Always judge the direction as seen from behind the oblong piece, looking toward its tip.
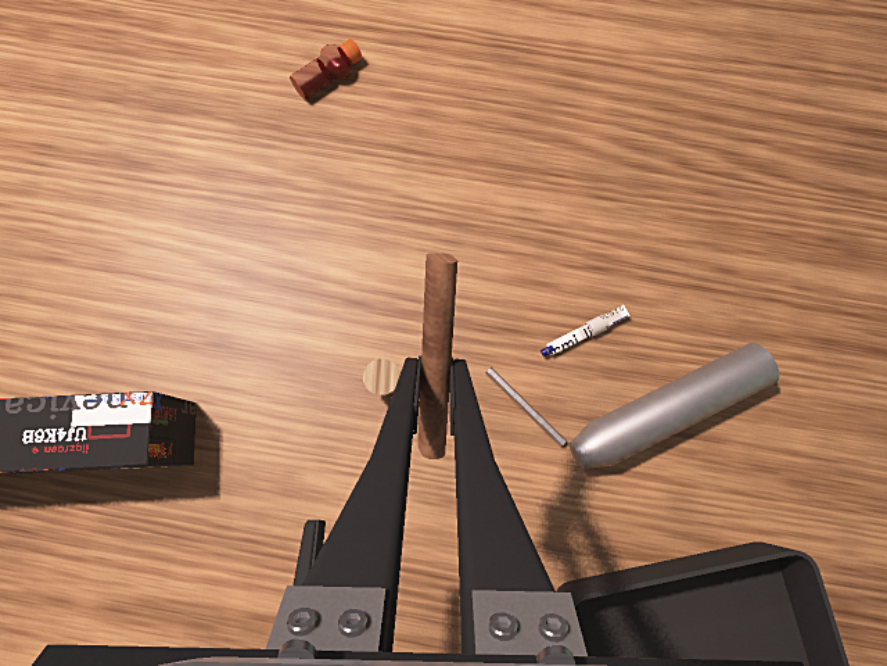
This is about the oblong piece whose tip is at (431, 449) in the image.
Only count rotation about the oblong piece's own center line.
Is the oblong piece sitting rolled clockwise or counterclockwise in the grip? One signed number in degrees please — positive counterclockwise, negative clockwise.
+16
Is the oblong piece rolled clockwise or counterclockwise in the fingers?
Counterclockwise
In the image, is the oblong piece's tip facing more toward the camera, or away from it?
Away
